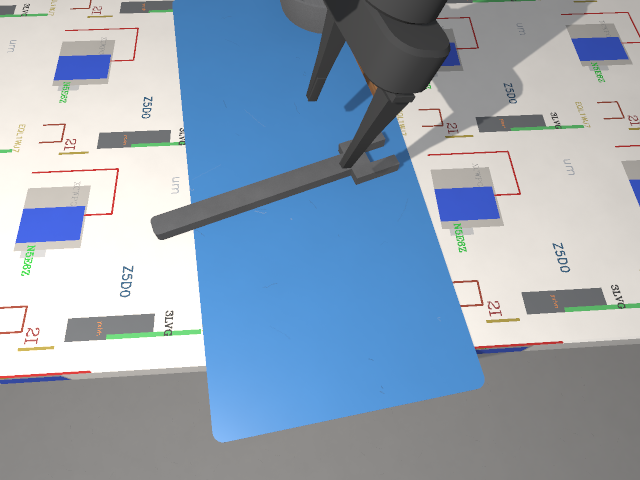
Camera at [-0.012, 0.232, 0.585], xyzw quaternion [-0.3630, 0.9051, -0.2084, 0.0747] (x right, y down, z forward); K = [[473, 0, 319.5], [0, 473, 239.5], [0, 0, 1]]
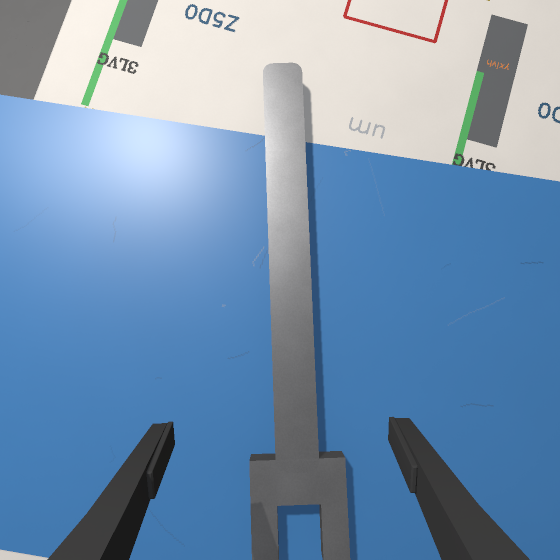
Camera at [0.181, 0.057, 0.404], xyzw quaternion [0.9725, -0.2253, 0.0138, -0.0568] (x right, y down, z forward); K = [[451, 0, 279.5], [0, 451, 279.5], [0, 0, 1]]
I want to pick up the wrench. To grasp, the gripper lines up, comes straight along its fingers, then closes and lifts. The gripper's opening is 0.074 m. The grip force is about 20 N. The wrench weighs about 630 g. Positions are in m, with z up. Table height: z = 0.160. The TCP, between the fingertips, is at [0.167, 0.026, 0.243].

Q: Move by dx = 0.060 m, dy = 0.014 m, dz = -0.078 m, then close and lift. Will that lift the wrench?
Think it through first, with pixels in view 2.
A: Open fingertips: [301, 324] and [440, 321]
Their height above the table: 0.005 m
Way in: a finger hits the wrench at [301, 338].
Answer: No
